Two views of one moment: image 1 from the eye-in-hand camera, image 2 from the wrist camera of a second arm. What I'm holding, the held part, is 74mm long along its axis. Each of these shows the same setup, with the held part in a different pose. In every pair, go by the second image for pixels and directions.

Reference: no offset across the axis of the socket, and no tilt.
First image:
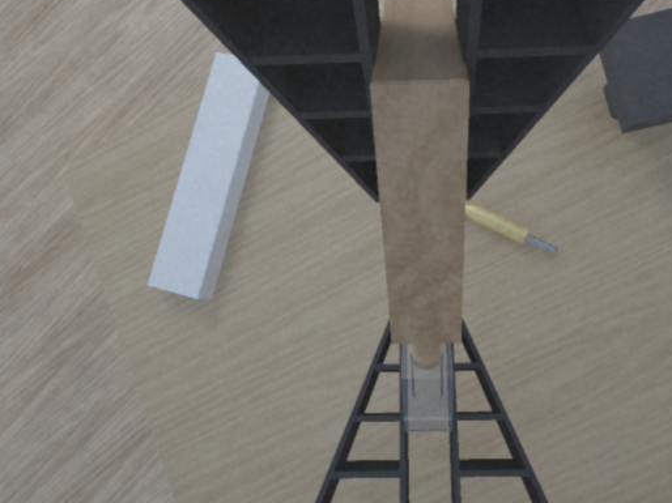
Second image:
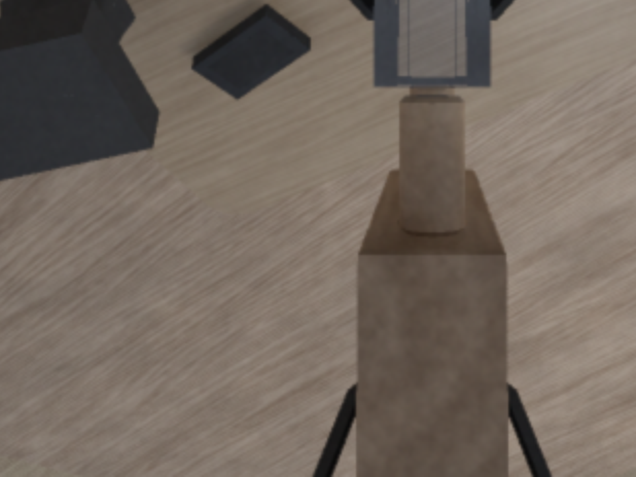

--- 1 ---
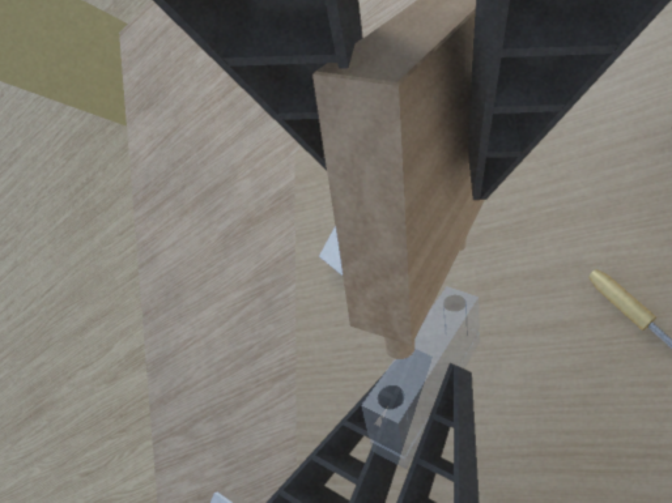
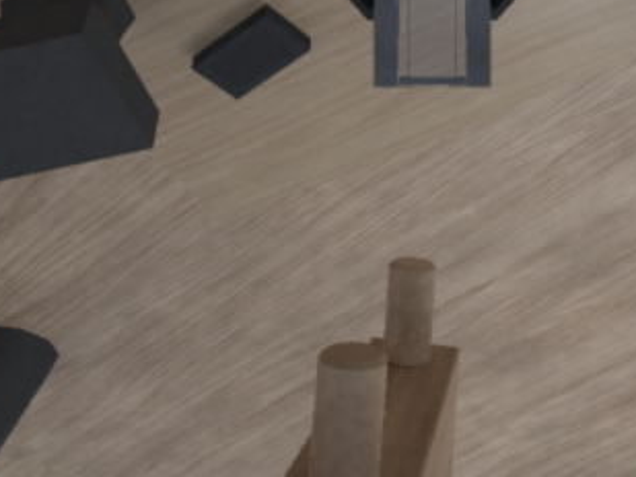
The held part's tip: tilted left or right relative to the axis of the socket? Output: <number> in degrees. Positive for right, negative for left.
4
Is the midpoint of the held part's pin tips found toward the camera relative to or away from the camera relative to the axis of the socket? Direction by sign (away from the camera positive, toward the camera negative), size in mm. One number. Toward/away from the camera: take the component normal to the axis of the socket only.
-2.9
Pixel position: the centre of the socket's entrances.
(432,80)

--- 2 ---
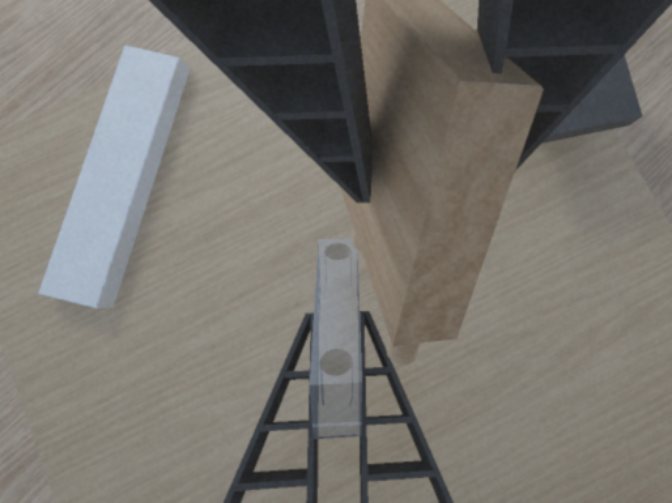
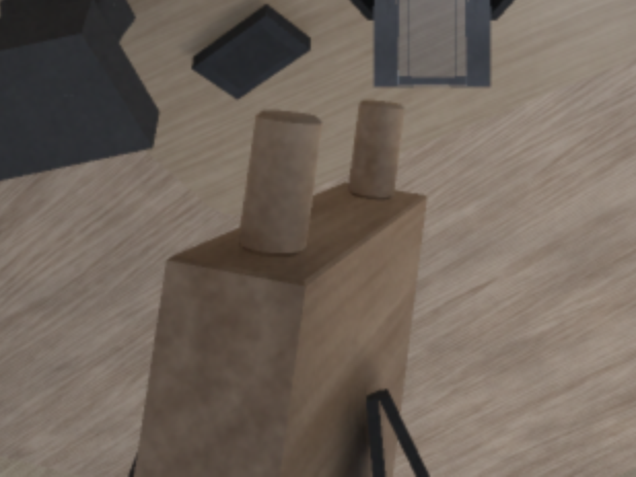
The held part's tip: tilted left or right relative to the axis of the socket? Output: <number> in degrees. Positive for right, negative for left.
7
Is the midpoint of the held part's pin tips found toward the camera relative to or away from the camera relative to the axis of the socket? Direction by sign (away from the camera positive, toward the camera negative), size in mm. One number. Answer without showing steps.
-0.7
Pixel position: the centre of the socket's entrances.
(432,80)

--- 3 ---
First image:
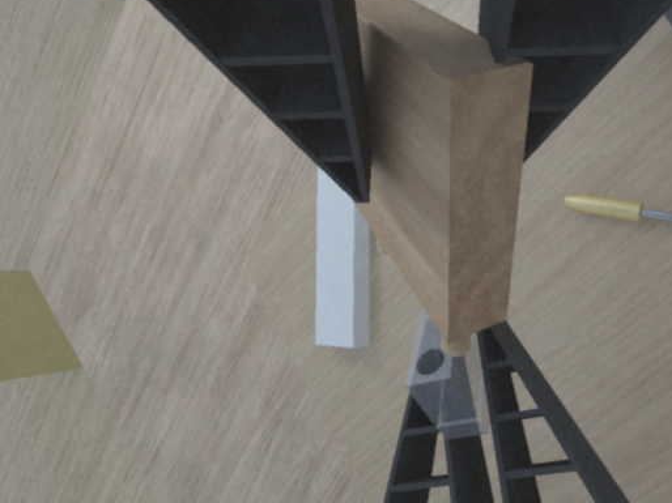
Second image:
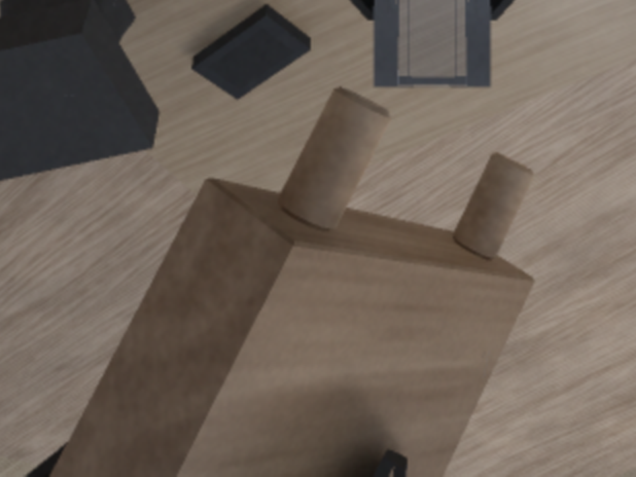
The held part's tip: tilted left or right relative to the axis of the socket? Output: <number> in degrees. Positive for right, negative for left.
27
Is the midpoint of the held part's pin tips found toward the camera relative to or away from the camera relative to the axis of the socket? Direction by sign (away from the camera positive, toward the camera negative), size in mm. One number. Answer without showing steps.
-1.9
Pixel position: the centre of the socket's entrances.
(432,80)

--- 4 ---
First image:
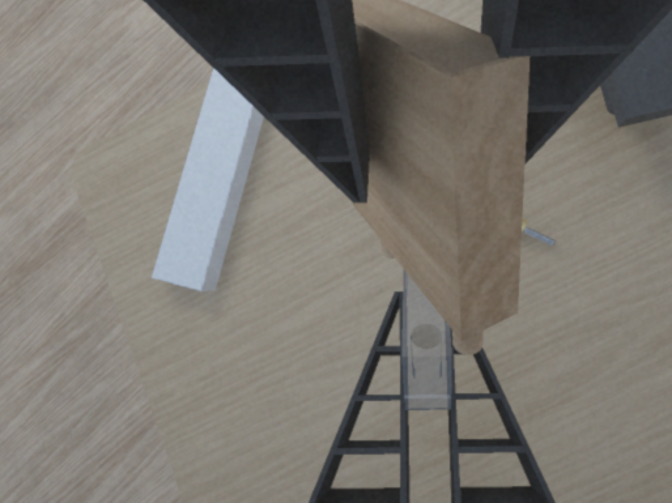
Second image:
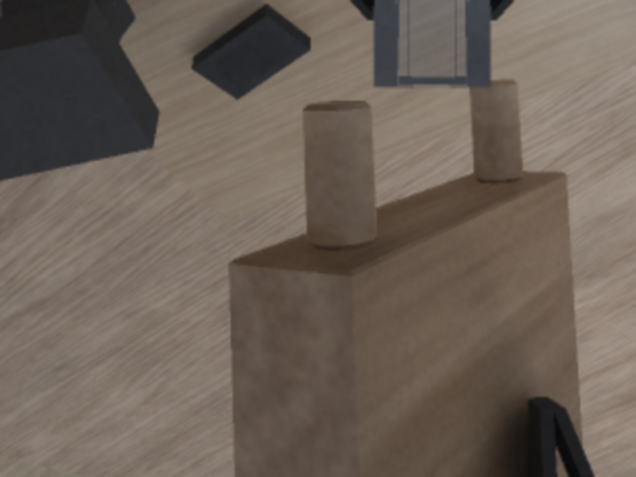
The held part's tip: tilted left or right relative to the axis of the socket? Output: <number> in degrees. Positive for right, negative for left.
-3
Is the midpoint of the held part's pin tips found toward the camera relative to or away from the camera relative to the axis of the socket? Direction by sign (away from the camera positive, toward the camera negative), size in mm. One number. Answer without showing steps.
-6.4
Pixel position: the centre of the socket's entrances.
(432,80)

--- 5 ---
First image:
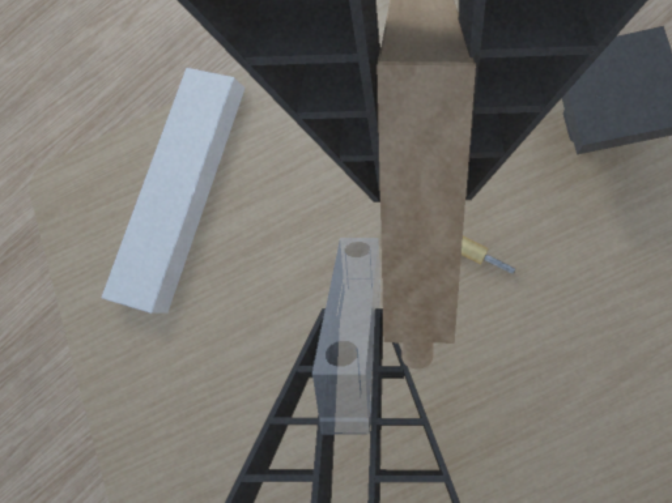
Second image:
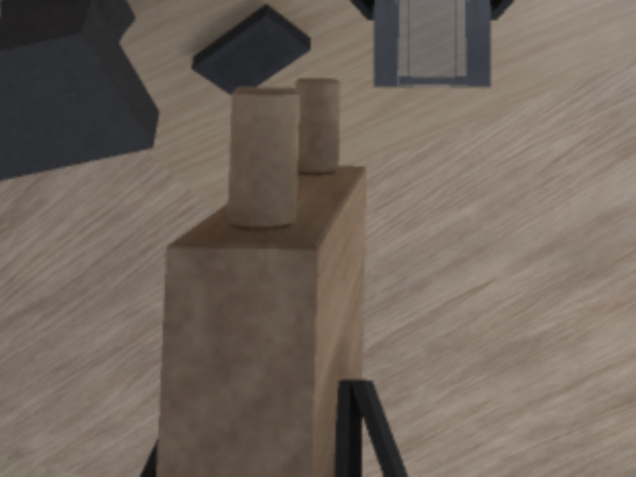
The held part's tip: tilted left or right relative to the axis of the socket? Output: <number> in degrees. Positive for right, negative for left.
1
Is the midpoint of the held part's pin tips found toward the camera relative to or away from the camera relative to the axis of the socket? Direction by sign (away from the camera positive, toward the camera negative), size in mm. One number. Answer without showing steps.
-0.2
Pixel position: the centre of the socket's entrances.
(432,80)
